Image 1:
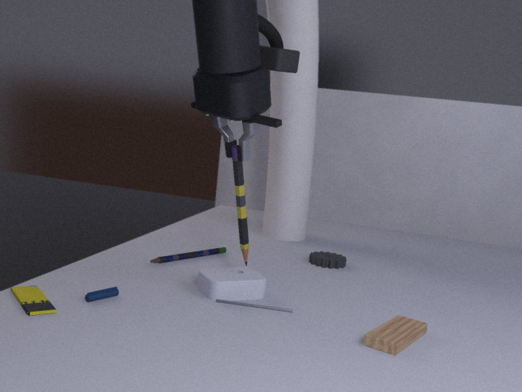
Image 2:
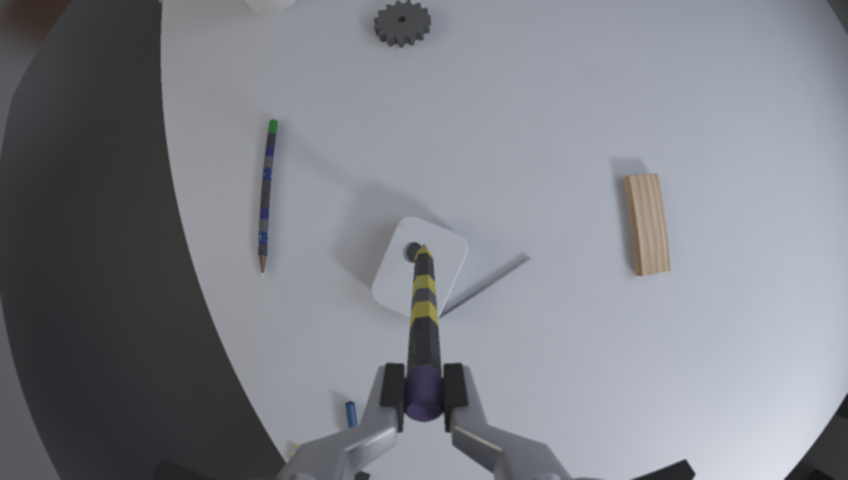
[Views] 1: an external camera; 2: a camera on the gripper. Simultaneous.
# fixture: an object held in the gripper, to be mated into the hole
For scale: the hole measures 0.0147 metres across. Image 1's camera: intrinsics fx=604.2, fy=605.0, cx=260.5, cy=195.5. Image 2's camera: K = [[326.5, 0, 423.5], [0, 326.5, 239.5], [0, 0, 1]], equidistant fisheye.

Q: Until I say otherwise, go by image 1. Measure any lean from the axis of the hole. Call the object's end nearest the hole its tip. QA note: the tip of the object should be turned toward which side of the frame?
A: Left
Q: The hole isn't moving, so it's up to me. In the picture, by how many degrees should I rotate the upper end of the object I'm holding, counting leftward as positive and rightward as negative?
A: -9°
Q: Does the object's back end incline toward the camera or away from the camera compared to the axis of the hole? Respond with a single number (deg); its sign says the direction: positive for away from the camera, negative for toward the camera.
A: -18
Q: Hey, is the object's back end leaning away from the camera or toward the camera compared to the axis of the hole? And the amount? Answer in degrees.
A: Toward, 18 deg
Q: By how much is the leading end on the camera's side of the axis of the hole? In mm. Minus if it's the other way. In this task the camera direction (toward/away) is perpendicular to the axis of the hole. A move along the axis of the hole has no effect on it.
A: 1
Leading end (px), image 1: (246, 265)
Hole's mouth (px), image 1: (237, 271)
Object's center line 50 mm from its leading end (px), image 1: (243, 227)
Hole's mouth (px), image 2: (413, 252)
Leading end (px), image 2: (423, 244)
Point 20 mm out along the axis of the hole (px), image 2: (409, 251)
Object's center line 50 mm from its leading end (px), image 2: (423, 273)
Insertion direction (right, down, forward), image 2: [0.08, 0.05, 1.00]
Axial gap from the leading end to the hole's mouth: 8 mm
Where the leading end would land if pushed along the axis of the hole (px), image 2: (425, 245)
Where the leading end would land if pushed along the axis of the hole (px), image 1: (245, 272)
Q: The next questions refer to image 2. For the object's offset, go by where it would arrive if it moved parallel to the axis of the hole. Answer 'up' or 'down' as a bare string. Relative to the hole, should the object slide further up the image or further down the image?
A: down
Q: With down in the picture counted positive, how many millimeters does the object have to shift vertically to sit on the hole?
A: 5 mm
